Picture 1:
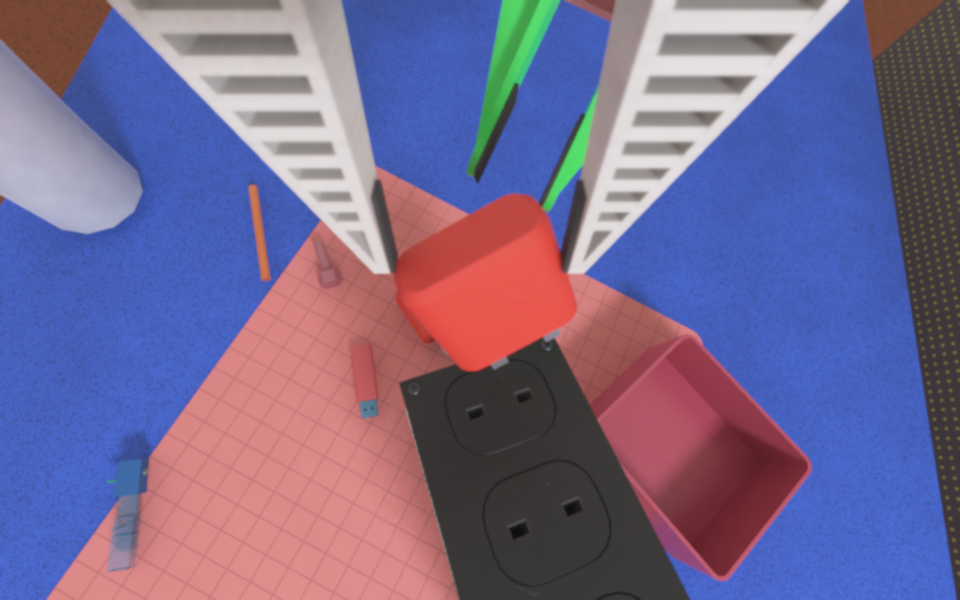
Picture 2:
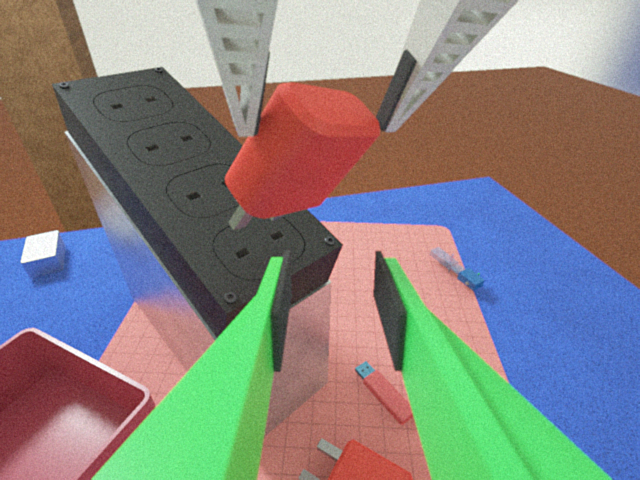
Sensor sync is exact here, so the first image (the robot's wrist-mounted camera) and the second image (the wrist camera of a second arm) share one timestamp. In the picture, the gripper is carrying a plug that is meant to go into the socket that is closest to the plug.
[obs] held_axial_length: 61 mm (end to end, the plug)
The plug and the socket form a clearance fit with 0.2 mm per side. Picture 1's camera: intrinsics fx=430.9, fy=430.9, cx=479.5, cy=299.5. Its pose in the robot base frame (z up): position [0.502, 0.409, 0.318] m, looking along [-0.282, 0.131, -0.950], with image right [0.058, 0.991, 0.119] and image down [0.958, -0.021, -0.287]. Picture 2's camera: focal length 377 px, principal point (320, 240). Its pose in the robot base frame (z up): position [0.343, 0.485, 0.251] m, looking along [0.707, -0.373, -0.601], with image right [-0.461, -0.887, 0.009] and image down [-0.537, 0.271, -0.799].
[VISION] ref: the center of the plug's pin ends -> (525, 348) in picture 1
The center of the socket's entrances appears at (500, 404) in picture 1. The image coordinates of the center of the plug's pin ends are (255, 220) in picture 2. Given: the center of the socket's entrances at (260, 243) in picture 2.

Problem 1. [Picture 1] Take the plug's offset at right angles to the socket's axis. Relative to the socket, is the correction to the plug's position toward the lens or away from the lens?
Toward the lens
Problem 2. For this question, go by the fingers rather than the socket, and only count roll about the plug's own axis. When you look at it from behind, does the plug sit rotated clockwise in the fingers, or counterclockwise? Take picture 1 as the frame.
counterclockwise
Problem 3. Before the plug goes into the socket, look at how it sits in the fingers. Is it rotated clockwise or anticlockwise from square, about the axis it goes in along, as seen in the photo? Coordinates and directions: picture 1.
It's rotated anticlockwise from square.
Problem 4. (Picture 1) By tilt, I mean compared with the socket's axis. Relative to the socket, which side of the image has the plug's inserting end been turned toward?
Right
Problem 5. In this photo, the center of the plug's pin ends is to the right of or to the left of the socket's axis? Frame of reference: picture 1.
Right
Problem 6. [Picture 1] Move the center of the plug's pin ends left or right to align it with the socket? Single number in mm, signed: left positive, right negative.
5
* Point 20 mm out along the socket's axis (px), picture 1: (503, 386)
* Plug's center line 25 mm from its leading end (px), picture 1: (505, 313)
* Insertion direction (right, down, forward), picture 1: [-0.02, 0.54, 0.84]
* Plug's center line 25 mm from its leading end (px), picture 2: (284, 180)
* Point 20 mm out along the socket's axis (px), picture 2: (264, 217)
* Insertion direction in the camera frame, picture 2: [-0.21, 0.63, 0.75]
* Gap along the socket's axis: 31 mm
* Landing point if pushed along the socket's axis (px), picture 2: (250, 263)
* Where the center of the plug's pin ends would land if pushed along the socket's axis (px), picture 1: (518, 380)
